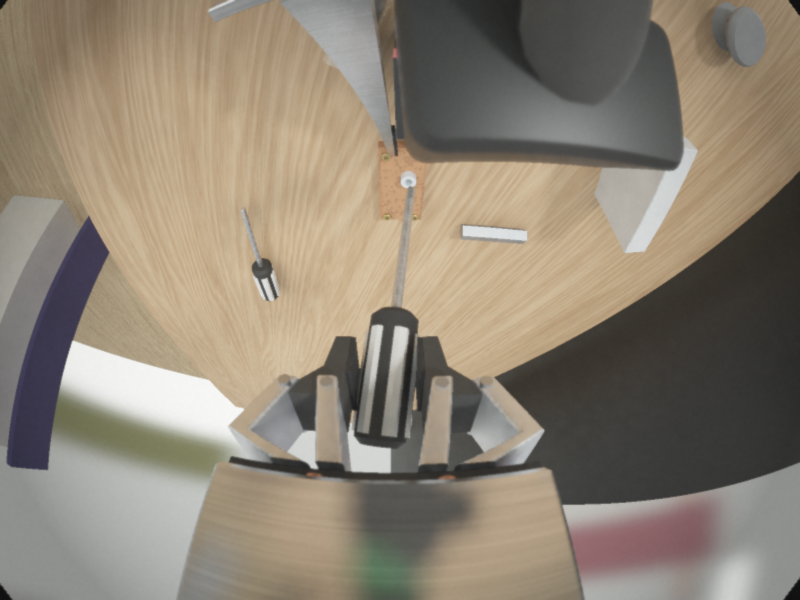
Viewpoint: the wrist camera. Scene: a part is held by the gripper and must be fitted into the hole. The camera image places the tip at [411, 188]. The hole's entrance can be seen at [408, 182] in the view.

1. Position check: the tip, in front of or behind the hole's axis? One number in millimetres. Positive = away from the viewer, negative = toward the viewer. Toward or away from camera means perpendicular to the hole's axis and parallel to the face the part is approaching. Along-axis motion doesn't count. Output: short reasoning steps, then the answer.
Tip at [411, 188], hole at [408, 182]
Gap along the axis ≈ 23.7 mm
Pushed straight in, it lands at [410, 165]
Its miss has a component of 16.8 px toward the viewer
Scale that way ≈ 1.2 px/mm
Offset = 16.8 / 1.2 = 14.0 mm
=> -14.0
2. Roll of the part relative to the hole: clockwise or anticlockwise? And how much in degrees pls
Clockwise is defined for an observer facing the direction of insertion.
Hard to tell from this view: somewhere between 17 deg clockwise and 23 deg anticlockwise. A closer look or another angle would help.
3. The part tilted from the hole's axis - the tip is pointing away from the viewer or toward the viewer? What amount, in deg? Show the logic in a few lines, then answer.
Tip at [411, 188]
50 mm back along its center line: [402, 260]
If it were straight, that would be at [413, 255]
The difference has a component of 5.4 px away from the viewer
At about 1.26 px/mm, that's 5.4 / 1.26 = 4.3 mm
Its rear end leans asin(4.3 / 50) = 5° that way, so its tip points toward the viewer
=> 5 deg toward
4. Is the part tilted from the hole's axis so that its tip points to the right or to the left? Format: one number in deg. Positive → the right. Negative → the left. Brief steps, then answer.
Tip at [411, 188]
50 mm back along its center line: [402, 260]
If it were straight, that would be at [413, 255]
The difference has a component of 11.7 px to the left
At about 2.08 px/mm, that's 11.7 / 2.08 = 5.6 mm
Its rear end leans asin(5.6 / 50) = 6° that way, so its tip points to the right
=> 6
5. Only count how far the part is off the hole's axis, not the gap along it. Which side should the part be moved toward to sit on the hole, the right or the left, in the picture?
left
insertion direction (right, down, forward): [0.00, -0.86, 0.50]
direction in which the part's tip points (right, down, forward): [0.11, -0.90, 0.42]
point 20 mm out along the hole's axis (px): [409, 202]
